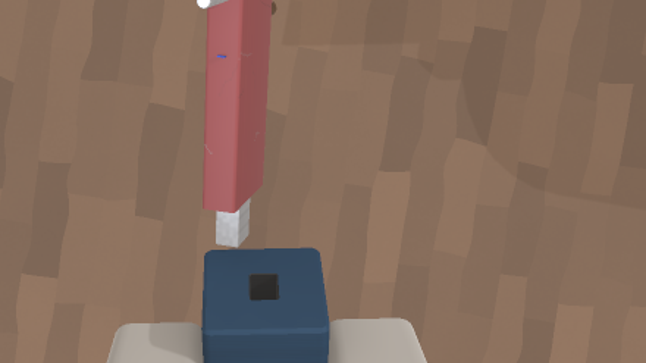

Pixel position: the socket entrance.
(263, 286)
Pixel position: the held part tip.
(232, 239)
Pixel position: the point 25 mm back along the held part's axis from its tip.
(240, 12)
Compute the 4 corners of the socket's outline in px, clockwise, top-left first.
(249, 274), (276, 273), (278, 299), (250, 299)
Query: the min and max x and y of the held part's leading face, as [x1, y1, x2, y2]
[215, 232, 248, 248]
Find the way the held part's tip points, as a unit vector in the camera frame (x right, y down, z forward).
[-0.04, 0.92, 0.38]
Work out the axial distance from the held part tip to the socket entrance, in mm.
0.6 mm
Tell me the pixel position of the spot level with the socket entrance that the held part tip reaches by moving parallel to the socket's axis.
(232, 244)
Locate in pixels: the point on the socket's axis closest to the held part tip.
(263, 281)
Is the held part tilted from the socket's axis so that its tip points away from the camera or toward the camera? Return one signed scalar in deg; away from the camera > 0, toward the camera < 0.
-14
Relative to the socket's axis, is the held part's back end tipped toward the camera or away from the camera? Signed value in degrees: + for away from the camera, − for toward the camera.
14
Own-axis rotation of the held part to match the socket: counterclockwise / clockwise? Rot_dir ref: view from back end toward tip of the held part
counterclockwise
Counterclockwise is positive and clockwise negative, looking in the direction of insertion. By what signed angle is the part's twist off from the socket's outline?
-18°
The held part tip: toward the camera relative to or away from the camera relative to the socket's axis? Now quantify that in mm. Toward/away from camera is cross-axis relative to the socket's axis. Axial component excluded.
away, 7.7 mm
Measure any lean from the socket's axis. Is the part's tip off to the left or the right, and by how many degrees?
The left, 3°
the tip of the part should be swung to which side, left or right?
right
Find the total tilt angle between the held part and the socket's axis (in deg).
14 degrees
